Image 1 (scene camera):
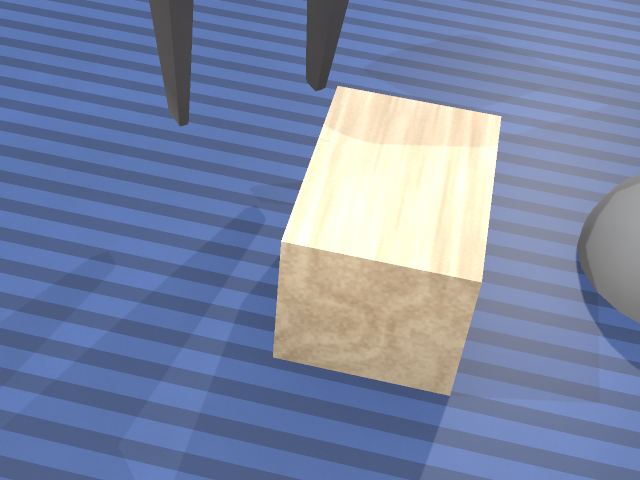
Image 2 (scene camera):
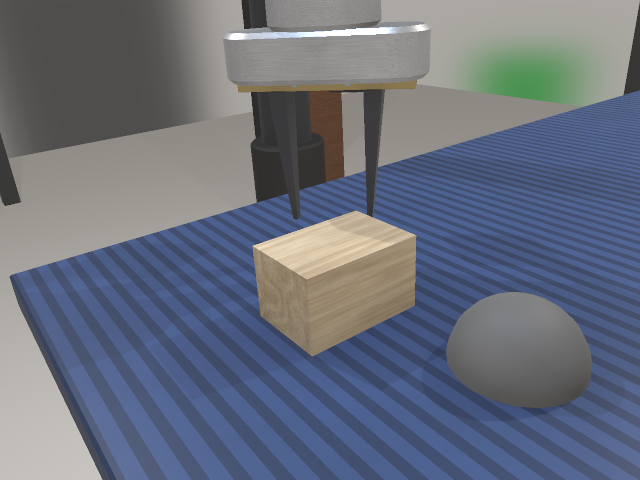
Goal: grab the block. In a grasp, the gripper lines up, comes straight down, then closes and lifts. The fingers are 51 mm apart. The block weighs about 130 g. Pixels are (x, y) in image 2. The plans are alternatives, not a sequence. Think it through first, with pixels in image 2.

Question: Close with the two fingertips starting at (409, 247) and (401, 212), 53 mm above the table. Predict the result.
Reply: Way in: clear.
Between the pads: nothing. They close 4 mm short of it.
Answer: The fingers miss it, and close on air.

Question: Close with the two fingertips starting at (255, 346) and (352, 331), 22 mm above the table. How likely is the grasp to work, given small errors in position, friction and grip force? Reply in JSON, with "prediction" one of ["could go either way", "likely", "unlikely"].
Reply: Way in: clear.
Between the pads: nothing. They close 9 mm to the side of it.
Answer: {"prediction": "unlikely"}
